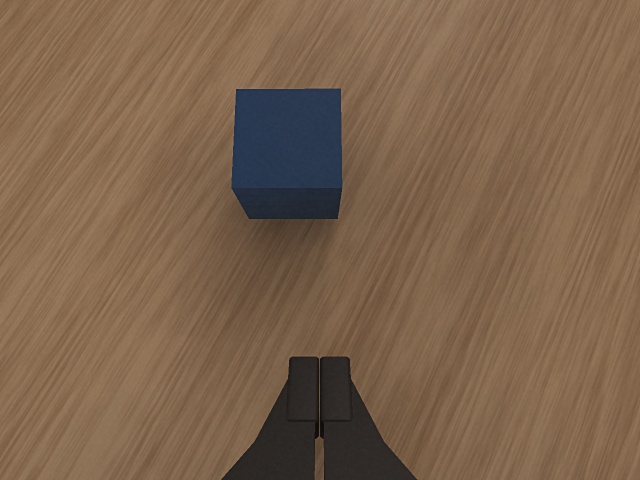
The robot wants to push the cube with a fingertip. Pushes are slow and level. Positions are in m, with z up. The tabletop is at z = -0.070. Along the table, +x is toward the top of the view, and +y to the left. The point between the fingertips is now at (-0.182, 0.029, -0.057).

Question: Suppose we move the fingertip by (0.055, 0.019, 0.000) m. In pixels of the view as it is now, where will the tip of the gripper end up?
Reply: (260, 190)

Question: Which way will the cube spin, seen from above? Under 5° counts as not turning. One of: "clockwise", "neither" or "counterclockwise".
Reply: clockwise

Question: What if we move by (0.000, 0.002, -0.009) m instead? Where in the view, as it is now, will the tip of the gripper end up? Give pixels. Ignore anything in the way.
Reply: (312, 363)
